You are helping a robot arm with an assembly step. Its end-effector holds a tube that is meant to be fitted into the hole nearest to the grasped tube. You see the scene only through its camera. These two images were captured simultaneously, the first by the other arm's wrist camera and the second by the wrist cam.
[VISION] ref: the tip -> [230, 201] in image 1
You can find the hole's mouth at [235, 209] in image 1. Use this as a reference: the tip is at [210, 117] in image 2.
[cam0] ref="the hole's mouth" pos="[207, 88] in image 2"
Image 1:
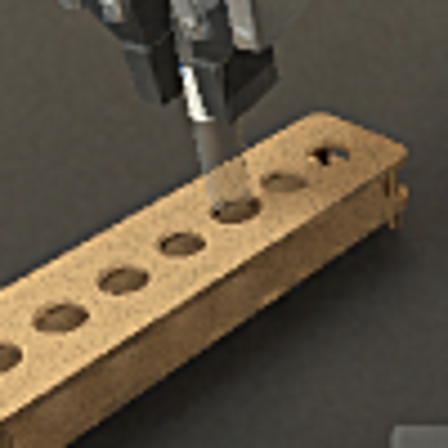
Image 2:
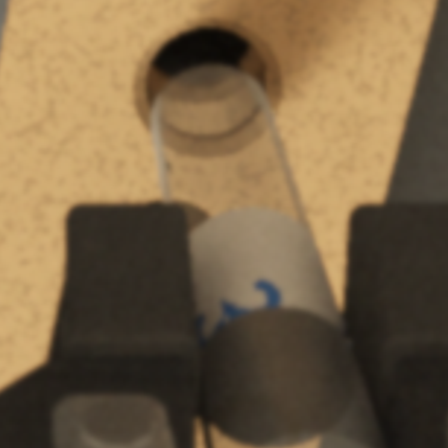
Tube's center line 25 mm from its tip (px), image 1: [217, 128]
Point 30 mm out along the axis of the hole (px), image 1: [219, 118]
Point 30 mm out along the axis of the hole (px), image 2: [230, 213]
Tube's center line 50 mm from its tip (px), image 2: [281, 404]
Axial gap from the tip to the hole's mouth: 3.8 mm
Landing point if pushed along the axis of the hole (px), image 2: [208, 103]
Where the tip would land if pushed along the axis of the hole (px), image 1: [232, 211]
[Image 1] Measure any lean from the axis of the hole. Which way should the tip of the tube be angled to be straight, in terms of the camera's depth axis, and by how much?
Toward the camera, 3.4°
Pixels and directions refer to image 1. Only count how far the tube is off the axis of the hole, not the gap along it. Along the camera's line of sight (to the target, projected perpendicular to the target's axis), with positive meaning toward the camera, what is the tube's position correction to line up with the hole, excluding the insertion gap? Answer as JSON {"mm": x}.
{"mm": -1.3}
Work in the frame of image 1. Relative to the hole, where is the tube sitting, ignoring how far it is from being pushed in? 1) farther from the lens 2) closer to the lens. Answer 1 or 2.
2
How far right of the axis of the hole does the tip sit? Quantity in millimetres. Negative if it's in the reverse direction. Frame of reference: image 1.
-1.1
